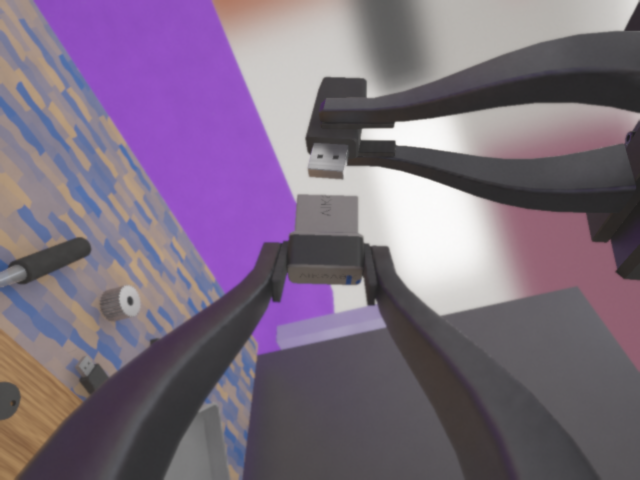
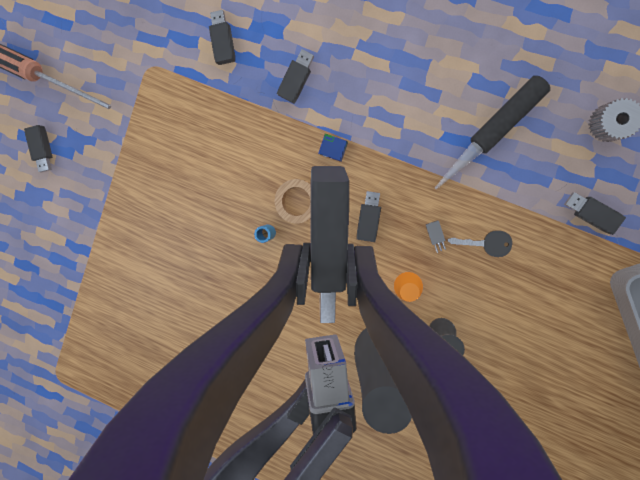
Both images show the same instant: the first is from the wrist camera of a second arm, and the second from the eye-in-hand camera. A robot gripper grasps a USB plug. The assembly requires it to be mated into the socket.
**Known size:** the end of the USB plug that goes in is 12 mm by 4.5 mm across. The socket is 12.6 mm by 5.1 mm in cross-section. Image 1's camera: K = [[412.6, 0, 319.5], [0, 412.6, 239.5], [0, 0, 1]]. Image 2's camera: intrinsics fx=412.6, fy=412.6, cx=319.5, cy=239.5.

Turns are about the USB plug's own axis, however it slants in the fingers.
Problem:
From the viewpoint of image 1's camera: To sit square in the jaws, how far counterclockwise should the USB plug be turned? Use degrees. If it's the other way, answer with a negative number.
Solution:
4.1
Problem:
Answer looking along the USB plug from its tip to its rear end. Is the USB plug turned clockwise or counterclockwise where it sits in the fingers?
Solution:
clockwise
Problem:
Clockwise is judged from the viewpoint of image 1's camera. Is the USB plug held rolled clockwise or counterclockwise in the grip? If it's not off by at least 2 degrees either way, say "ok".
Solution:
clockwise
